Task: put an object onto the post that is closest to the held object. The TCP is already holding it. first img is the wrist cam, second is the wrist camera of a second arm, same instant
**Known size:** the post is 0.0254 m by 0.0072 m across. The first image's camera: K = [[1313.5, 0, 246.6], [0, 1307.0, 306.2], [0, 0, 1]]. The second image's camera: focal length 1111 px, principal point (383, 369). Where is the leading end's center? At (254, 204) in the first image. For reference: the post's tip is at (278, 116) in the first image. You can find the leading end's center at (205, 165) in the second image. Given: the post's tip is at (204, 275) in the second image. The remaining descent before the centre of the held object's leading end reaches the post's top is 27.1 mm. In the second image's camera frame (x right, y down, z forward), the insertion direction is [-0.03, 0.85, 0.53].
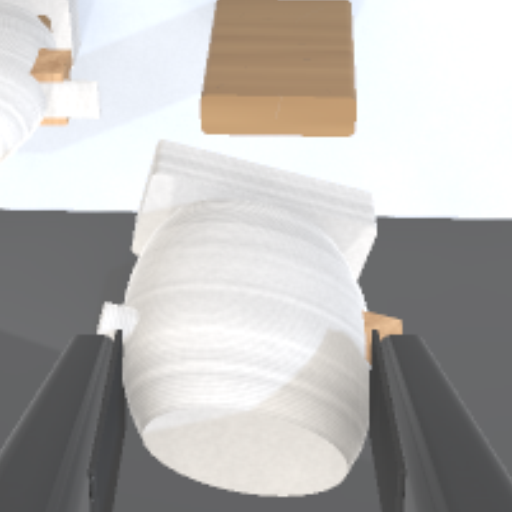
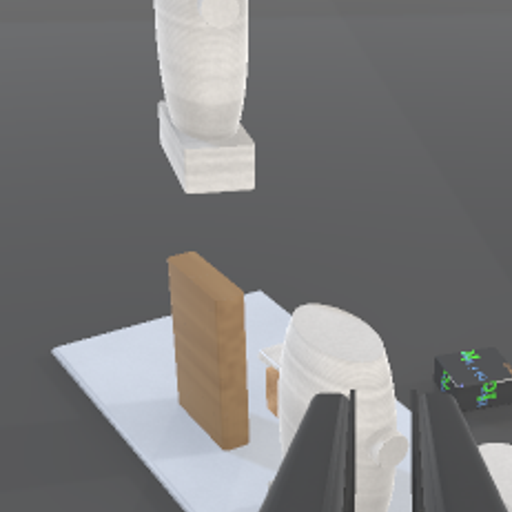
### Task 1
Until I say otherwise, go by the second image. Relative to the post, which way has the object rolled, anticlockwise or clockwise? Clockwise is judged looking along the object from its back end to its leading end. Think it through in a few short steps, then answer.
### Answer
Across its leading end, its midline runs from (171, 167) to (238, 163)
Matched to the post, that would run from (174, 170) to (235, 160)
So it's rolled about 16° clockwise
So: Clockwise
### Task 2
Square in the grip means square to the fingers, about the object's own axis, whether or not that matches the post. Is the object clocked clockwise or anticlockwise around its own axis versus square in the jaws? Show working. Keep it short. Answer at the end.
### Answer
Across its leading end, its midline runs from (171, 167) to (238, 163)
Square in the fingers, that would run from (174, 170) to (235, 160)
So it's rolled about 16° clockwise
So: Clockwise
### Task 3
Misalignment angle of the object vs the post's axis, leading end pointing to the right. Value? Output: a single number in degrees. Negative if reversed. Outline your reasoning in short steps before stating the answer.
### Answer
Leading end at (205, 165)
30 mm back along its center line: (201, 20)
If it were straight, that would be at (197, 21)
The difference has a component of 3.4 px to the right
At about 5.08 px/mm, that's 3.4 / 5.08 = 0.7 mm
Its back end leans asin(0.7 / 30) = 1° that way, so its leading end points to the left
So: -1
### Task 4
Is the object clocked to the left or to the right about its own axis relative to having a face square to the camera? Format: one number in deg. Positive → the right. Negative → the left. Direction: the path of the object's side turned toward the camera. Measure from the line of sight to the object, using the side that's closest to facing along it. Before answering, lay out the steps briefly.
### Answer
Across its leading end, its midline runs from (171, 167) to (238, 163)
Square to the camera, that would run from (171, 165) to (239, 165)
So it's rolled about 10° to the right
So: 10
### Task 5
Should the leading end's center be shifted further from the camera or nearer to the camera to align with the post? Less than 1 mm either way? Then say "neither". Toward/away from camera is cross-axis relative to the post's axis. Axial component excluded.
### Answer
Further
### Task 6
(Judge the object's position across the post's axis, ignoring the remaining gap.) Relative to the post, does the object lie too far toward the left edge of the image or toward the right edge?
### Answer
It lies too far toward the right edge.
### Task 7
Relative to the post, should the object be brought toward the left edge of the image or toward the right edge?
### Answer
It should be brought toward the left edge.
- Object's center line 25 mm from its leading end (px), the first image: (251, 309)
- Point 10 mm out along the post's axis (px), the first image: (276, 146)
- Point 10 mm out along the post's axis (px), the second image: (202, 234)
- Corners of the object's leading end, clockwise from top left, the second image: (159, 143), (223, 139), (256, 189), (185, 195)
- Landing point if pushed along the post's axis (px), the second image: (212, 279)
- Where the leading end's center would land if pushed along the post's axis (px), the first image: (261, 118)
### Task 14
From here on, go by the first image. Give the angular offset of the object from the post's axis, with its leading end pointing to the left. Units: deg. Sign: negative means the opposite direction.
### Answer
1
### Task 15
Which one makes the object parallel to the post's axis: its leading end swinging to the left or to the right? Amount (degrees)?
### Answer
1° right
